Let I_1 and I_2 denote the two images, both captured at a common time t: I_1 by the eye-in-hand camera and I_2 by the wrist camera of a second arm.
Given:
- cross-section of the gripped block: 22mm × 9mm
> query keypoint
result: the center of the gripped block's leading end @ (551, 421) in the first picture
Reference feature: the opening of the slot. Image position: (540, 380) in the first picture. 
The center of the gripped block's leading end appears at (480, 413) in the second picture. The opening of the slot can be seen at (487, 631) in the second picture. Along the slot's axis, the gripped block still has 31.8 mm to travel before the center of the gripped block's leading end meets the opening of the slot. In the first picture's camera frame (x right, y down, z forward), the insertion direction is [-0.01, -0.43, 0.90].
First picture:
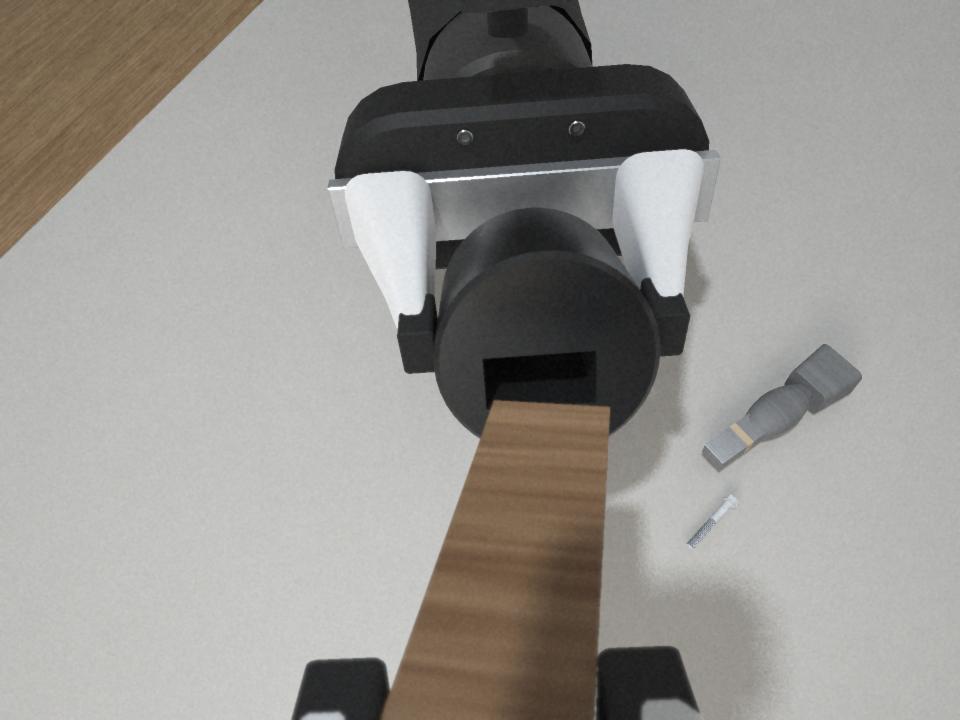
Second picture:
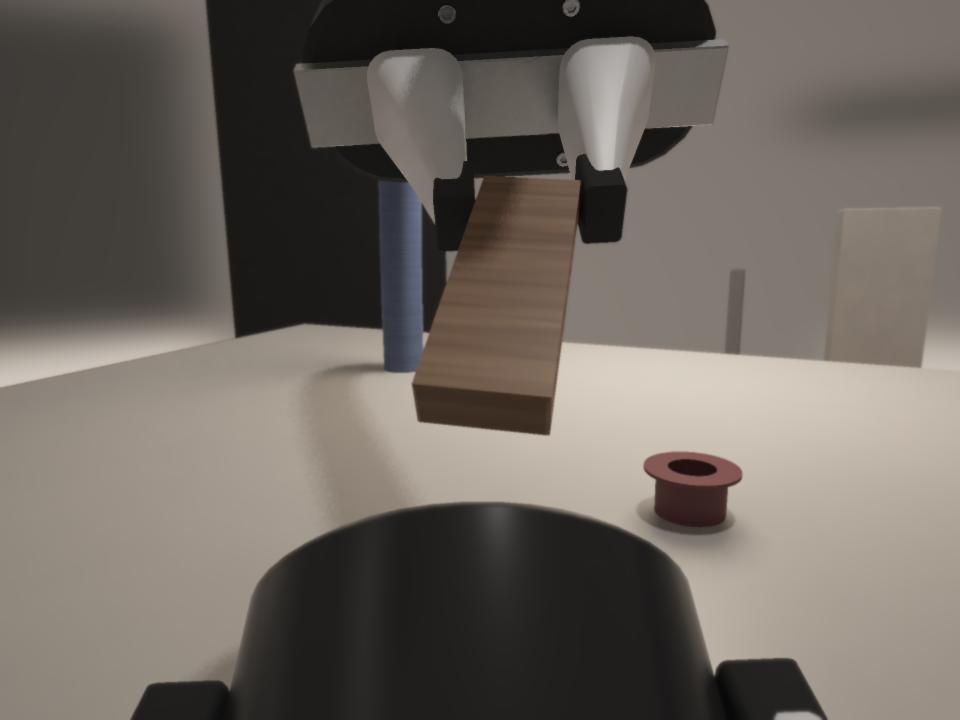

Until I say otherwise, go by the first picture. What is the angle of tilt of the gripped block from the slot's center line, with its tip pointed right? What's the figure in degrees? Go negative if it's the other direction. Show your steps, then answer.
Tip at (551, 421)
50 mm back along its center line: (511, 626)
If it were straight, that would be at (592, 625)
The difference has a component of 79.8 px left
At about 7.85 px/mm, that's 79.8 / 7.85 = 10.2 mm
Its rear end leans asin(10.2 / 50) = 12° that way, so its tip points right
Final answer: +12
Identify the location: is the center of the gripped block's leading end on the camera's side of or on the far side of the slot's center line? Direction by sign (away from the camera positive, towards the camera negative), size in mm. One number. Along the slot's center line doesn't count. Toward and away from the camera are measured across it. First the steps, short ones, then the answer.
The first picture: tip at (551, 421), slot at (540, 380)
The second picture: tip at (480, 413), slot at (487, 631)
Let g be the gap along the axis, d the offset away from the first picture's camera, and s the offset to the right in the first picture
s ≈ 0.7 mm
In the first picture it looks 8.2 mm out along the axis: 0.47 g + 0.88 d = 8.2
In the second picture it looks 32.1 mm out along the axis: 0.92 g - 0.4 d + 0.06 s = 32.1
Solving: g = 31.6 mm, d = -7.5 mm
Final answer: -7.5
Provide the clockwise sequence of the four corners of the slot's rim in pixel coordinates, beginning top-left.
(482, 358), (596, 350), (596, 402), (486, 409)
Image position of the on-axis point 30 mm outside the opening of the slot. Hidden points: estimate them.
(553, 449)
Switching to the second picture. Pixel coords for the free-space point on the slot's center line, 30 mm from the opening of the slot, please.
(480, 451)
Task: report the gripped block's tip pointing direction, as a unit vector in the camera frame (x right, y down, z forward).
[-0.17, 0.68, -0.71]
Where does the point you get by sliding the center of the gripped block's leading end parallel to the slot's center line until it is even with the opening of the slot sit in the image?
(489, 605)
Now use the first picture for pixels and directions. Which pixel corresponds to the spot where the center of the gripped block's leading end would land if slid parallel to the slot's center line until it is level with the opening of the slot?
(537, 352)
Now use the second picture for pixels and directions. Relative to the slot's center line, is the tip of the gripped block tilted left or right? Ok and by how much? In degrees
12 deg left
